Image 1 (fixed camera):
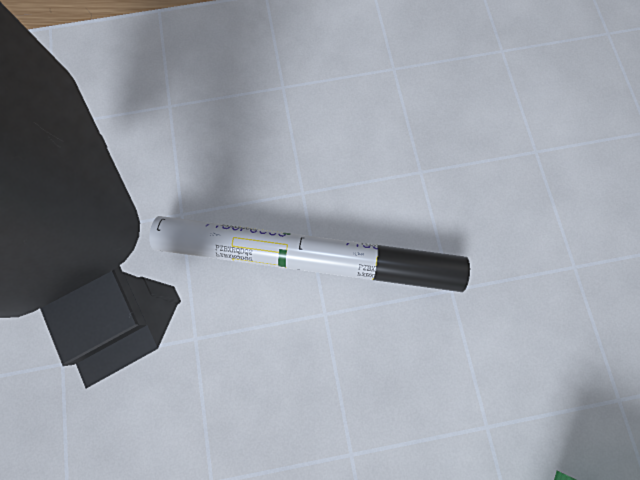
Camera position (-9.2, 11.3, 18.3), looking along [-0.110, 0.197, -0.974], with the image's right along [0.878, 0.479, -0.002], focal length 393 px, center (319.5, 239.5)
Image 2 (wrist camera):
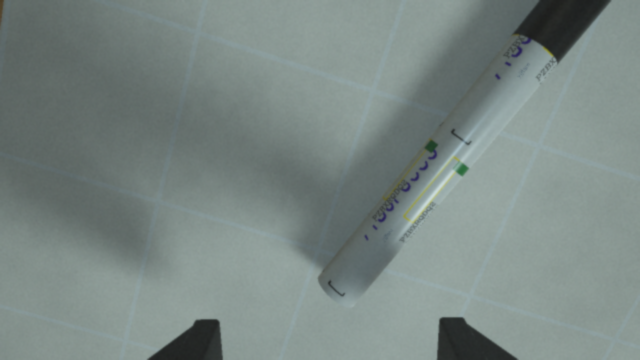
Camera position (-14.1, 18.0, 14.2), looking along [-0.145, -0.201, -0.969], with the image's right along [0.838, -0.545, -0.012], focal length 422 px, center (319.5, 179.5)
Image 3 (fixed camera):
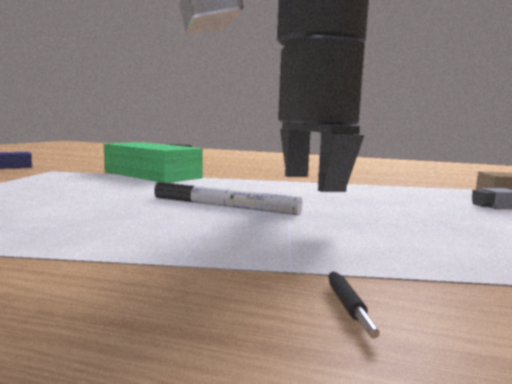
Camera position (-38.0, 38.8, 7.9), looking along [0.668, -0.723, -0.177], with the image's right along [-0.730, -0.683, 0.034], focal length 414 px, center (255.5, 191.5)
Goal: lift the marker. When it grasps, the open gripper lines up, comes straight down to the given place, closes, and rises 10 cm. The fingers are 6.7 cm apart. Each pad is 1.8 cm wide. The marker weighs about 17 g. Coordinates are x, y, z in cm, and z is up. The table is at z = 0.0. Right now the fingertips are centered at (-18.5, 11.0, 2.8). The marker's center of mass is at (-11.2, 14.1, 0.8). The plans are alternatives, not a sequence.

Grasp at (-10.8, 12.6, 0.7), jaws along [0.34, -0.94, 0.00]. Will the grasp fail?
No.

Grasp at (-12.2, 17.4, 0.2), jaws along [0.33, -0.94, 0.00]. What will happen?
A finger hits the marker on the way in.

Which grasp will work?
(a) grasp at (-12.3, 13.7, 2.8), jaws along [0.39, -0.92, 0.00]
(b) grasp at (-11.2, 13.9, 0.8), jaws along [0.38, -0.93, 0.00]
(b)

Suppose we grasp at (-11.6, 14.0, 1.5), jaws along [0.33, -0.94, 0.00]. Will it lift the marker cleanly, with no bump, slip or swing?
No.

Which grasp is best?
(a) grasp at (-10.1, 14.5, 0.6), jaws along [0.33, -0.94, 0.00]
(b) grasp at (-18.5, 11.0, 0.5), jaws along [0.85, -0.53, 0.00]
(a)

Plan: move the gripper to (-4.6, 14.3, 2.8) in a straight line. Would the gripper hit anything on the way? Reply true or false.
false
